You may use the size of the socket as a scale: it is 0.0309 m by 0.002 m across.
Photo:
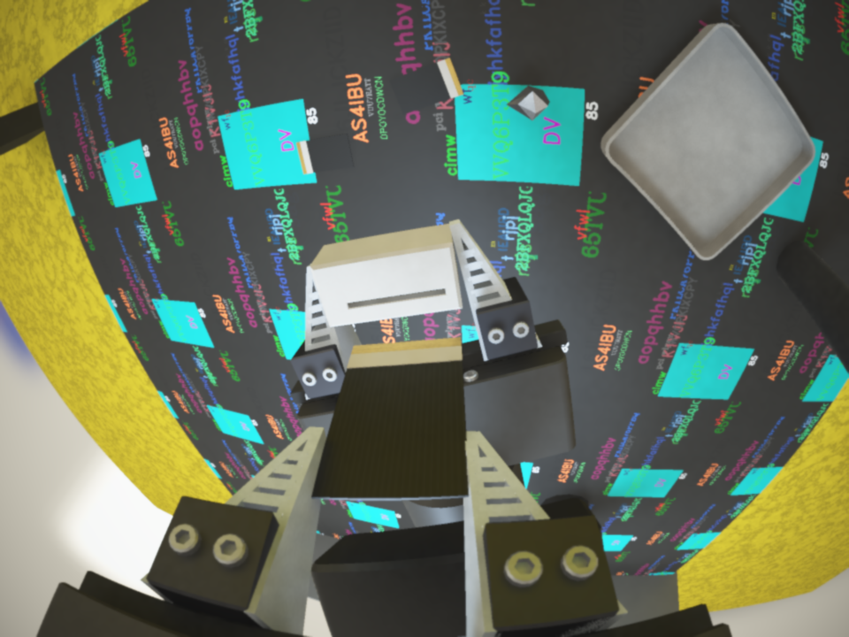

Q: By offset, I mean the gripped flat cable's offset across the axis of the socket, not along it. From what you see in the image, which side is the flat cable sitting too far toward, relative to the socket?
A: The right
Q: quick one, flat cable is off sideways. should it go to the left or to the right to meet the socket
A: to the left
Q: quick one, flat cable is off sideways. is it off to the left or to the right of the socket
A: to the right
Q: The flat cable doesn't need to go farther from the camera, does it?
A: No, it doesn't.
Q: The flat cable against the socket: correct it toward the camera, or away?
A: toward the camera
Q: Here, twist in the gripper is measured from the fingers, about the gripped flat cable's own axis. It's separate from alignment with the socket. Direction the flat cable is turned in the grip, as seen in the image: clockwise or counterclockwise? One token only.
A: counterclockwise
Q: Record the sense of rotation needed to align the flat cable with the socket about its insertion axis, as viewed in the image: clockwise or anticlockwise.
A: anticlockwise
